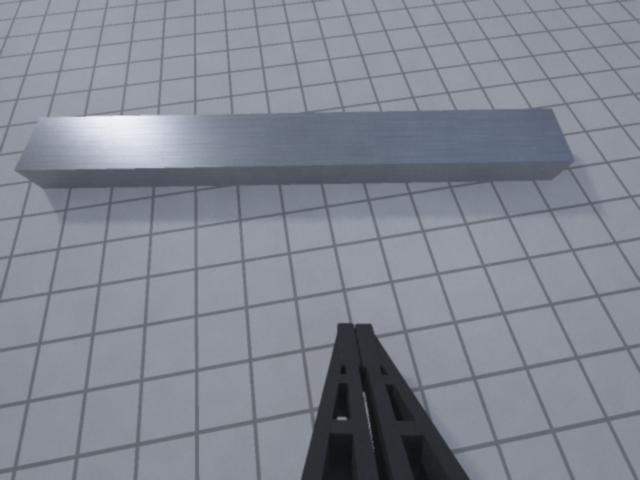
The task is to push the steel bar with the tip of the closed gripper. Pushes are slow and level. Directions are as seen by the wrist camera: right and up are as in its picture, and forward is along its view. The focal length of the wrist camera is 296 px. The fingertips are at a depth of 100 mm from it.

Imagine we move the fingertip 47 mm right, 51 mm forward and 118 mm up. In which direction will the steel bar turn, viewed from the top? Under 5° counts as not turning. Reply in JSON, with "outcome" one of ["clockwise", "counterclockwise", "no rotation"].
{"outcome": "counterclockwise"}

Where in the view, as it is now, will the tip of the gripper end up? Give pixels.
(433, 72)

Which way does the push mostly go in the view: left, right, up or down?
up

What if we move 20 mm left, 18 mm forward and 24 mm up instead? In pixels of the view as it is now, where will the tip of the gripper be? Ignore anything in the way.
(300, 258)

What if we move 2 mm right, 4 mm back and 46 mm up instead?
(361, 197)

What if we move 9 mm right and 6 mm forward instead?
(377, 329)

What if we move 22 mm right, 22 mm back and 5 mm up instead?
(447, 342)

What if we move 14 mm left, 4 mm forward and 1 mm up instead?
(313, 327)

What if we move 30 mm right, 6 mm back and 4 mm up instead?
(449, 328)
